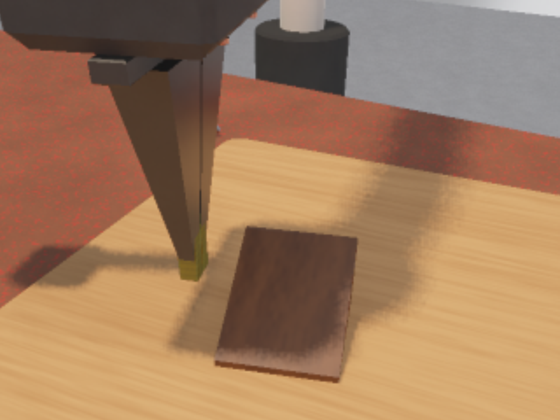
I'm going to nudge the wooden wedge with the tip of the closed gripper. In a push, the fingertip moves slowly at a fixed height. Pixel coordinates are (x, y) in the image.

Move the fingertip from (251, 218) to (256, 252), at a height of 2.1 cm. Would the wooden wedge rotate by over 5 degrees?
Yes
